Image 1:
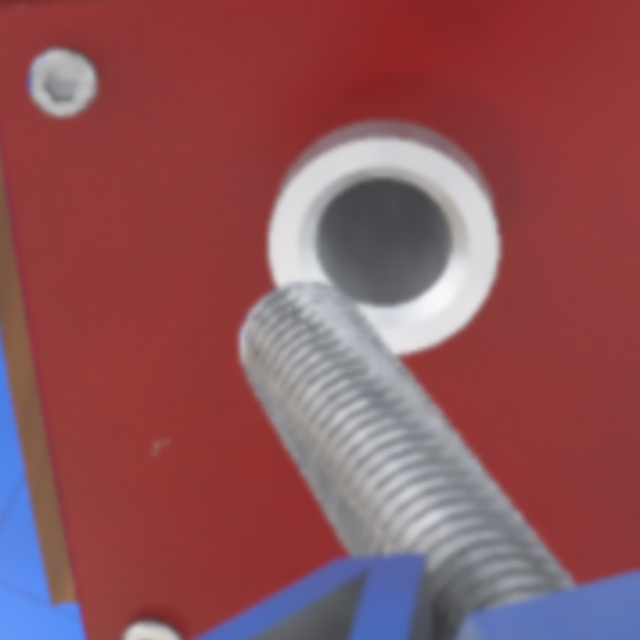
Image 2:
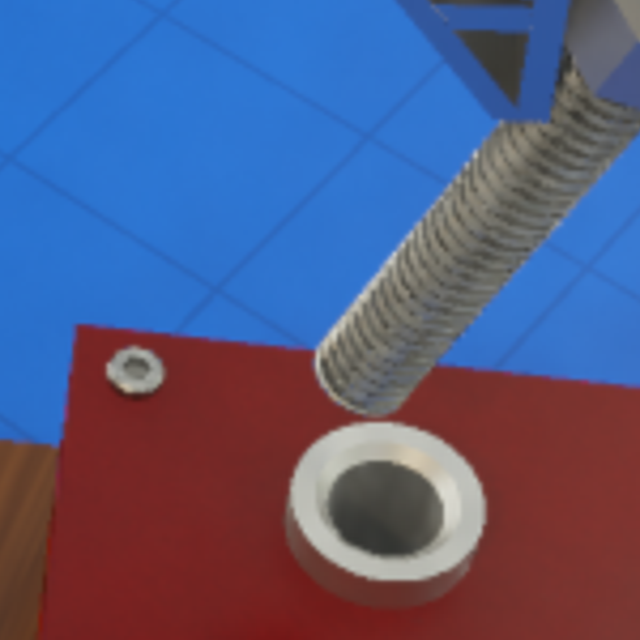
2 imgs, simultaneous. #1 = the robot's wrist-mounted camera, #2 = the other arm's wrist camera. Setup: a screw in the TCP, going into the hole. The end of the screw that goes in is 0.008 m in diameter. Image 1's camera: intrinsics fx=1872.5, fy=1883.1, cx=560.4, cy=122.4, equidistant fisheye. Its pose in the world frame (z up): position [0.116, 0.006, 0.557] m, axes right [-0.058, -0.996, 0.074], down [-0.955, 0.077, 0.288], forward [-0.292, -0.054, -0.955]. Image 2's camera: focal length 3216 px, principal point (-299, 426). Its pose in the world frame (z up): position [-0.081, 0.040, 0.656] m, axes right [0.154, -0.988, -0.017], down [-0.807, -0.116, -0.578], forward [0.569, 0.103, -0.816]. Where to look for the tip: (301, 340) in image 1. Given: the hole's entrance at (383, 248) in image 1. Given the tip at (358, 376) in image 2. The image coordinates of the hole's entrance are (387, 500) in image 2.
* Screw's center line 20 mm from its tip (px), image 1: (397, 483)
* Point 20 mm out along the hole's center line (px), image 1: (378, 370)
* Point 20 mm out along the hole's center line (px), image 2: (429, 354)
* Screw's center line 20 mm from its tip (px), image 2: (480, 232)
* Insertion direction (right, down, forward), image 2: [0.02, 0.58, 0.82]
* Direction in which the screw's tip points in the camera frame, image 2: [-0.28, 0.51, 0.81]
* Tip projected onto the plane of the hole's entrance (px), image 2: (329, 489)
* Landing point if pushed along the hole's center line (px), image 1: (313, 248)
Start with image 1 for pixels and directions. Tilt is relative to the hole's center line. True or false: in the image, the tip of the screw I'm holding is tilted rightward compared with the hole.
False
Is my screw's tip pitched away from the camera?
Yes.
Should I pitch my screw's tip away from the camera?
No.
